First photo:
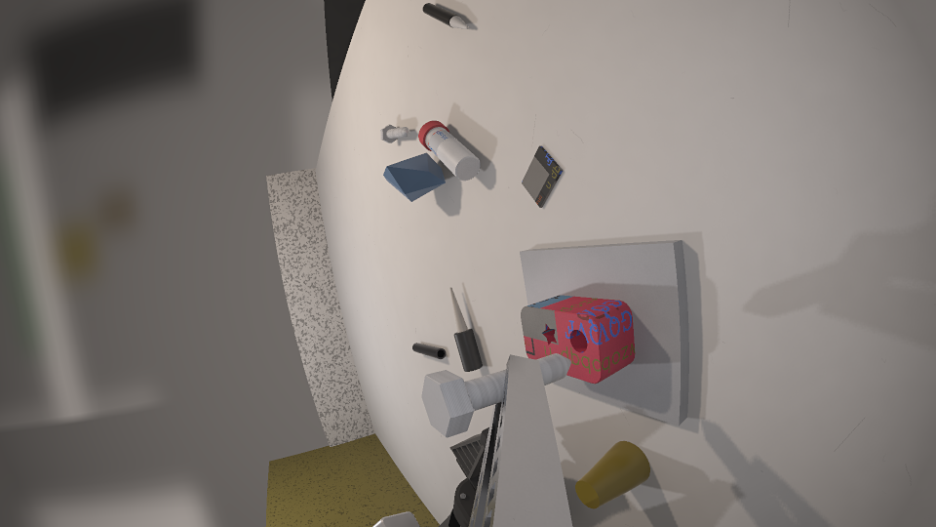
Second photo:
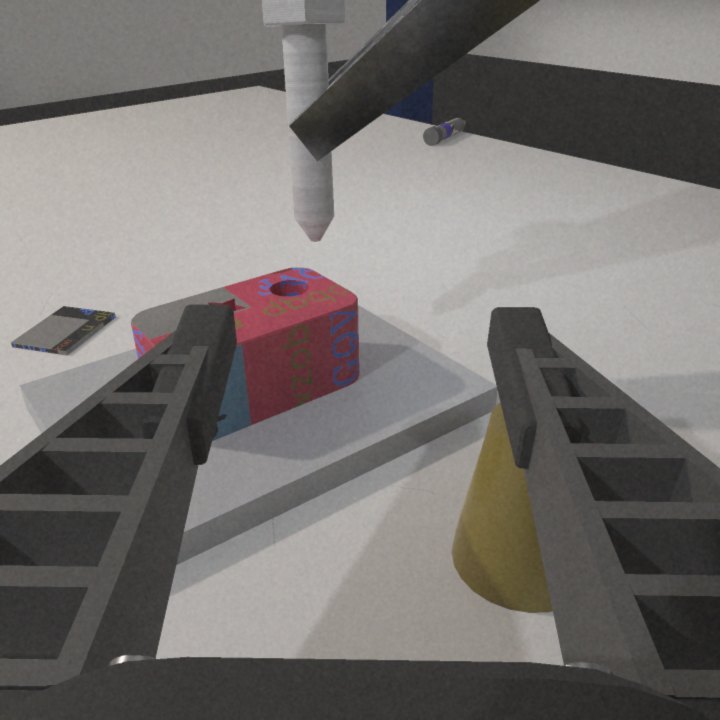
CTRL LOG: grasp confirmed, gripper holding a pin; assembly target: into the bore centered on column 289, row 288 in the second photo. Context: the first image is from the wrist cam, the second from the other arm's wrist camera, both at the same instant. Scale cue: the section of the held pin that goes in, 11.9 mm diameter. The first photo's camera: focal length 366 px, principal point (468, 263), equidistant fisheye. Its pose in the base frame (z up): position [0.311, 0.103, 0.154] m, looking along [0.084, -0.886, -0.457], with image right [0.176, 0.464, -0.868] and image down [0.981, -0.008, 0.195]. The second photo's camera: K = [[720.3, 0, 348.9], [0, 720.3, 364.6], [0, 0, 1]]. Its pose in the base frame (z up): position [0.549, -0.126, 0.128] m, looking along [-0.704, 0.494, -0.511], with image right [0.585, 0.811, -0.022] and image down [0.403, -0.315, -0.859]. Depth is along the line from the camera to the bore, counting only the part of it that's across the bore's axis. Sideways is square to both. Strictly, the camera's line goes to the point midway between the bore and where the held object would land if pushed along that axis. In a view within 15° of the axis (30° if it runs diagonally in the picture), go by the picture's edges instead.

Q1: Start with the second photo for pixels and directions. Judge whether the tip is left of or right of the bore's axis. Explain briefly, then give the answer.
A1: Tip at (315, 240), bore at (289, 288)
Gap along the axis ≈ 14.6 mm
Pushed straight in, it lands at (317, 285)
Its miss has a component of 28.7 px right
Scale that way ≈ 3.25 px/mm
Offset = 28.7 / 3.25 = 8.8 mm
Answer: right

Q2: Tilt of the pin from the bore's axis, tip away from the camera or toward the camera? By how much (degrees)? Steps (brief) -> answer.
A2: If it were straight, the pin would be seen about 69° from end-on
It's seen about 76° from end-on
Its rear end leans 76 - 69 = 7° away from the camera, so its tip points toward the camera
Answer: toward, 7°

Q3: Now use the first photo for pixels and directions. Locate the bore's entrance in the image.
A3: (578, 341)

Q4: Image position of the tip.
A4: (568, 362)

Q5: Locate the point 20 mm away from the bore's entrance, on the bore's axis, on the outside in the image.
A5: (548, 355)

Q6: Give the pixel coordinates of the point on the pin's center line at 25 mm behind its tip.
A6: (527, 377)

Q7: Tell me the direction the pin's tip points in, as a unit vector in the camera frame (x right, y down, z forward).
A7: [0.85, -0.09, 0.52]

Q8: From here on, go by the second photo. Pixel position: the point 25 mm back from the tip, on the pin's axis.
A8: (310, 154)

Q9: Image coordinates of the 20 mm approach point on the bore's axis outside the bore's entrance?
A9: (284, 225)

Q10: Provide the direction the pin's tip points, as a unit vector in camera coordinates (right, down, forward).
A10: [0.04, 0.91, 0.40]

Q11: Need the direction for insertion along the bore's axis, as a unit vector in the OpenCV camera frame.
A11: [0.02, 0.86, 0.51]

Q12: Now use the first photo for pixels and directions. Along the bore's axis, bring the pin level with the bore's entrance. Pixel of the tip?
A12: (590, 351)

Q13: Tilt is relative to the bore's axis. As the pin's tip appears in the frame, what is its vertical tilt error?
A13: Tip tilted down

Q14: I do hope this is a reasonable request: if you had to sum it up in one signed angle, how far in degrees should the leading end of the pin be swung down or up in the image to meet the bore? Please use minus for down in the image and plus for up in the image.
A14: +4°
